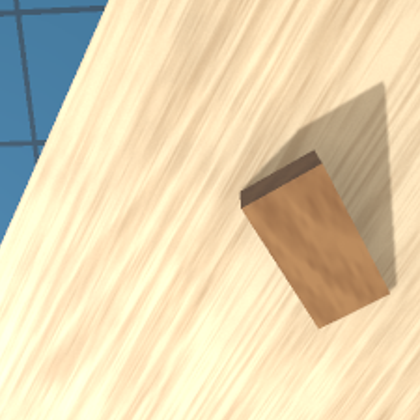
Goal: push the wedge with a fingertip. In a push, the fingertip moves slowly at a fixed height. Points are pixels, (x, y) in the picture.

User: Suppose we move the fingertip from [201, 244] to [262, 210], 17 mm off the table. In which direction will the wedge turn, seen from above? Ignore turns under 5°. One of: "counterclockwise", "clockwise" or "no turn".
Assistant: clockwise
